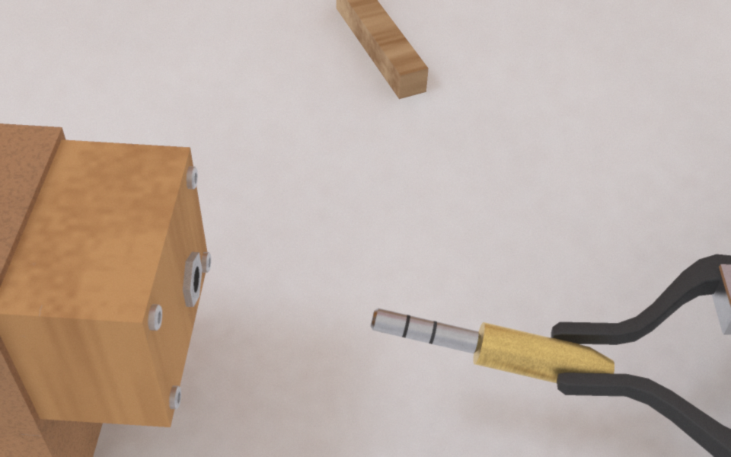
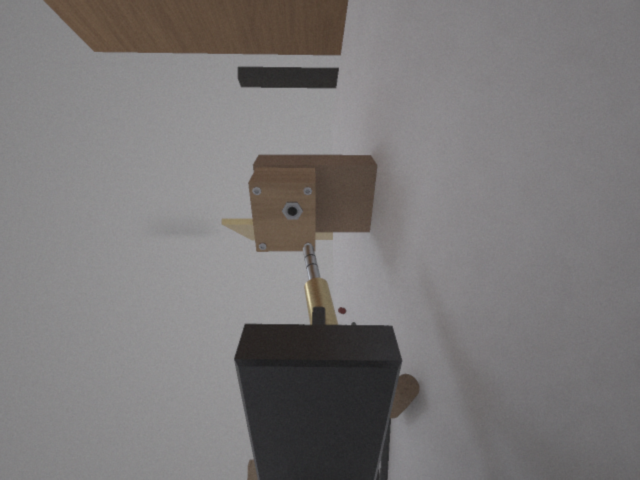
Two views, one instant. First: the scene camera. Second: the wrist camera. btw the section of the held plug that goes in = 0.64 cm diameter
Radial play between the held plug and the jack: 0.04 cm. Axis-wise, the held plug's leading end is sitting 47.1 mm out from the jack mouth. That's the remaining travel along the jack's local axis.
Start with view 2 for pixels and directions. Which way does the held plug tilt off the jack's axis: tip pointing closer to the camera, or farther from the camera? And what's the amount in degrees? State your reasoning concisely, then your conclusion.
If it were straight, the held plug would be seen about 33° from end-on
It's seen about 39° from end-on
Its rear end leans 39 - 33 = 6° farther from the camera, so its tip points closer to the camera
Final answer: 6° closer
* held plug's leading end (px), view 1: (372, 318)
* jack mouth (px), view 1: (196, 279)
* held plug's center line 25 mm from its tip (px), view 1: (461, 339)
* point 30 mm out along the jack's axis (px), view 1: (309, 286)
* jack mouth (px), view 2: (292, 211)
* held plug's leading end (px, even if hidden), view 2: (308, 248)
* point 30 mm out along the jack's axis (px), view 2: (289, 232)
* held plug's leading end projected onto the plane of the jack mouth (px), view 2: (308, 212)
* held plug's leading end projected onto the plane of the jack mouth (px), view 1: (200, 307)
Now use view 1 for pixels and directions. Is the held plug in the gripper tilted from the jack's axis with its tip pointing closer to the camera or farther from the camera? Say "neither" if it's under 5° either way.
neither
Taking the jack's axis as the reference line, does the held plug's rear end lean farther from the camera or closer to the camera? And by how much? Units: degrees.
3° farther
